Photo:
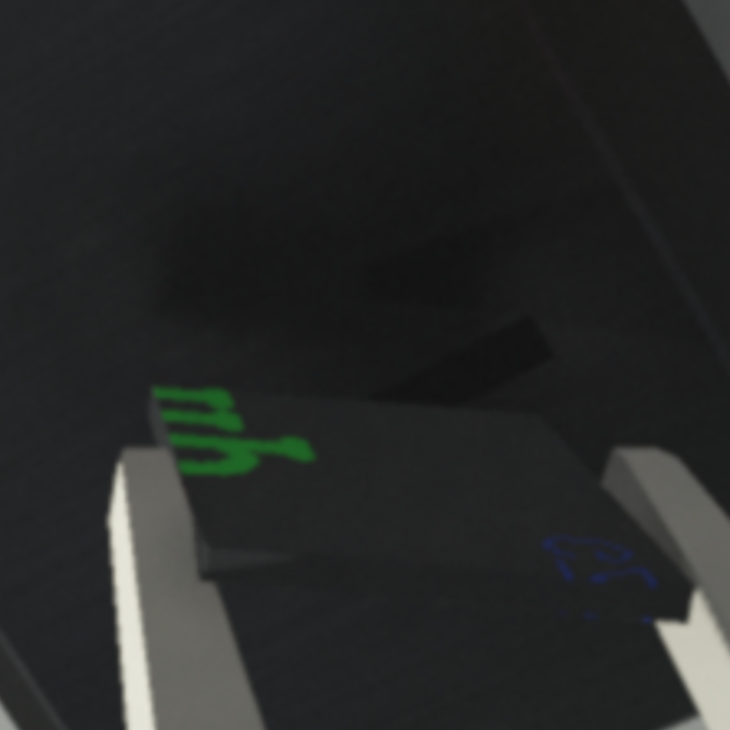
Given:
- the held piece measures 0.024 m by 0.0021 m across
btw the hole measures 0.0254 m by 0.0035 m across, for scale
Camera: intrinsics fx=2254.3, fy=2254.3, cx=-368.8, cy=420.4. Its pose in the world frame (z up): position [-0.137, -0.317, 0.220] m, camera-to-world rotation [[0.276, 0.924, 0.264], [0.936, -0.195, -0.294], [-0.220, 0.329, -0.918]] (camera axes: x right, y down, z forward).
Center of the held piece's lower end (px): (340, 414)
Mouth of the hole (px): (367, 426)
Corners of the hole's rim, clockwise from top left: (188, 492), (530, 313), (556, 357), (214, 532)
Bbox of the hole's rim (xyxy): [188, 313, 556, 532]
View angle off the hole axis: 19.8°
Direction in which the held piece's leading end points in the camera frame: [0.14, -0.27, 0.95]
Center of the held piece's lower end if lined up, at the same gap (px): (379, 477)
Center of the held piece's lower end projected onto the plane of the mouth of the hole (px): (330, 366)

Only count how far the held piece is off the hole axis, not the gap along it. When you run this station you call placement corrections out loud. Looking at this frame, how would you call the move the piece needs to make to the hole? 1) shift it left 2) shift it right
2

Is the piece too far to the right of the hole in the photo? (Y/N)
N

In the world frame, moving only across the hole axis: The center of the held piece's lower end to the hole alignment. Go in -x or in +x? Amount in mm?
+x, 5 mm

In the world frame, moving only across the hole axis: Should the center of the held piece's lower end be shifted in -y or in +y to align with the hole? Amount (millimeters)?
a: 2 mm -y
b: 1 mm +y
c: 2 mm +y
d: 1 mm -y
c

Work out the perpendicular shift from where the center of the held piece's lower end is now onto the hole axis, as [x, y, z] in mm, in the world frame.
[4.7, 1.5, 0.0]

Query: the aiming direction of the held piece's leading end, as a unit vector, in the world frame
[0.04, -0.10, -0.99]

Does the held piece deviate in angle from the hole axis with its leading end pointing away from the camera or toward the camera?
Away

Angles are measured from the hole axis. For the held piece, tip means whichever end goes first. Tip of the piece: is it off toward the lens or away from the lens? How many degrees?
Away from the lens, 2.1°

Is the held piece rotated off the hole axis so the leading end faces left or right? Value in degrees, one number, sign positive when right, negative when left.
-5.8

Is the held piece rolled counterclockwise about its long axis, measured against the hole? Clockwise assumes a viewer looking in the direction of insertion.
No

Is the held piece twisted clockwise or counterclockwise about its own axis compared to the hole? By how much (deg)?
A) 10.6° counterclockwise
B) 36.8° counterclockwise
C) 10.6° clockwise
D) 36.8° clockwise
D

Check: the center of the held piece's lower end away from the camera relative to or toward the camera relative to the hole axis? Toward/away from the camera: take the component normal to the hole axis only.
Toward
